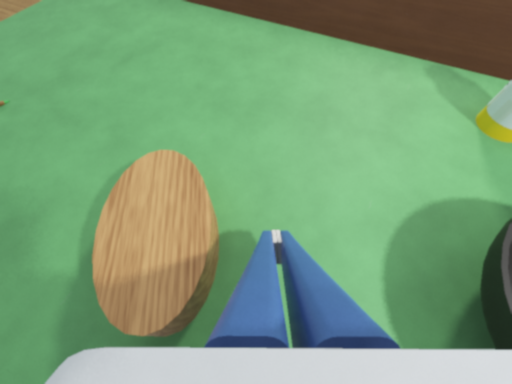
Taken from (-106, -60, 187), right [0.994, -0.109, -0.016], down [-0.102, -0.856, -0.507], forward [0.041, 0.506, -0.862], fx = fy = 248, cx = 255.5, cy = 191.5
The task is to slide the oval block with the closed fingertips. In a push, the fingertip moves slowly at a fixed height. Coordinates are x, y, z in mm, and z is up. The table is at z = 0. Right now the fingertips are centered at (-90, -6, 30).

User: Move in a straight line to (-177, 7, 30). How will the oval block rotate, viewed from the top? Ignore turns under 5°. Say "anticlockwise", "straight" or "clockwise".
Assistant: clockwise
